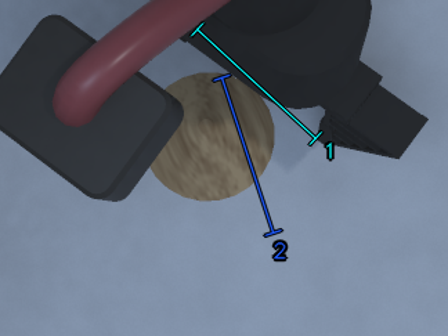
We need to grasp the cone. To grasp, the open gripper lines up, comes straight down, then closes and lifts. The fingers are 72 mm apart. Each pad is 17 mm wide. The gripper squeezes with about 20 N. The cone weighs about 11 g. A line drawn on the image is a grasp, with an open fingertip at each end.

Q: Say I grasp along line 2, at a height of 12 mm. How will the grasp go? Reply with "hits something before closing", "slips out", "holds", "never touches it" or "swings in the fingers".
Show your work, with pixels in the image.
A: Open fingertips: [221, 77] and [273, 232]
Way in: clear.
The fingers overlap it by 5 mm from their tips.
They meet a corner or a slope.
That's too steep for friction to hold.
Answer: slips out
